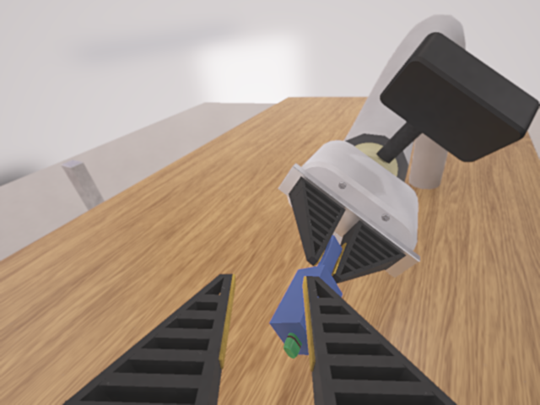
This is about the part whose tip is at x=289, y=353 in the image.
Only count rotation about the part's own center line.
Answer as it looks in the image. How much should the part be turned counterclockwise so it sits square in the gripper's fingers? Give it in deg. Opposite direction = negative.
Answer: 27
